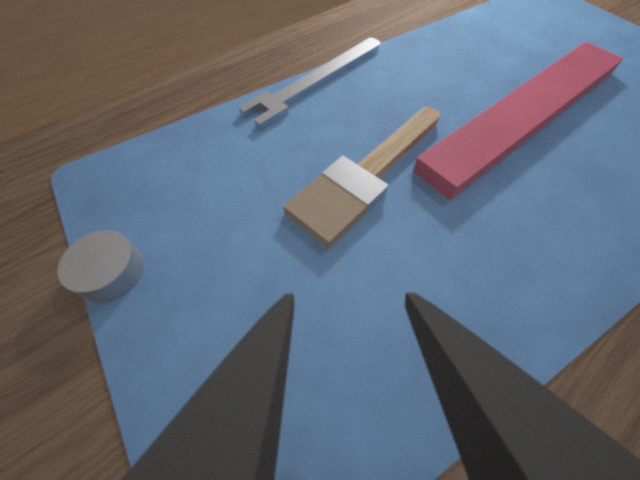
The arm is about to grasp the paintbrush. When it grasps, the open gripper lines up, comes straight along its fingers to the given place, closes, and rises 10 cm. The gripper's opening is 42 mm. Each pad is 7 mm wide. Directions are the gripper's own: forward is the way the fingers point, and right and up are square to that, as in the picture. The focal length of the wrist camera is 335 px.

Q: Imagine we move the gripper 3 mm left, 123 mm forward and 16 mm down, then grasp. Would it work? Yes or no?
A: No

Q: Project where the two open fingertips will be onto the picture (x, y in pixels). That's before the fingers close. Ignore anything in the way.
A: [303, 237] and [360, 236]

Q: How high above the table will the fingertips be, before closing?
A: 9 mm

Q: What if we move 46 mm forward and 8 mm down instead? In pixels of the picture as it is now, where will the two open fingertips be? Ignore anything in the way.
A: [301, 269] and [382, 268]

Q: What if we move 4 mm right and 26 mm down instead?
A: [307, 356] and [411, 355]
